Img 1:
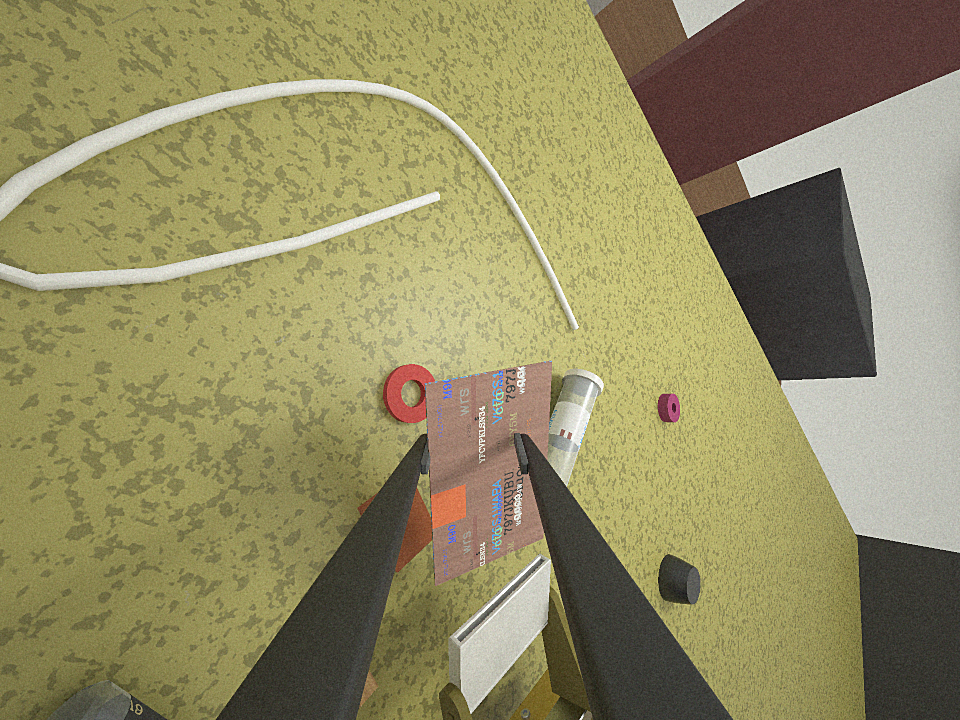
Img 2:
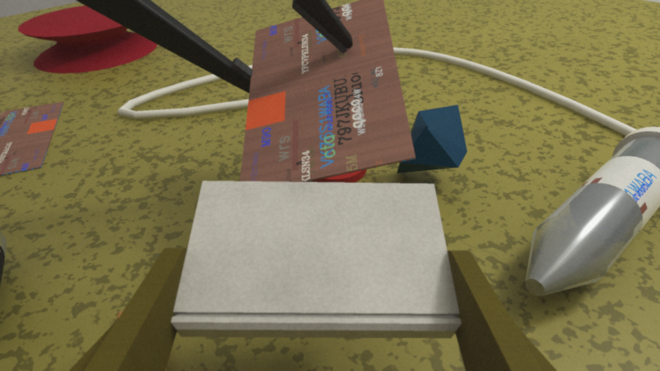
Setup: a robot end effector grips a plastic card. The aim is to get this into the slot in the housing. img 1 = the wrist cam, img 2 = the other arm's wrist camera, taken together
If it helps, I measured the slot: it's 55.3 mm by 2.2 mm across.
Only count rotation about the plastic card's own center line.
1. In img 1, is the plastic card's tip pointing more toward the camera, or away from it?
away
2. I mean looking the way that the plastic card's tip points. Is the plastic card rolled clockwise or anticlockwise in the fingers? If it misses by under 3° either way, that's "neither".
anticlockwise
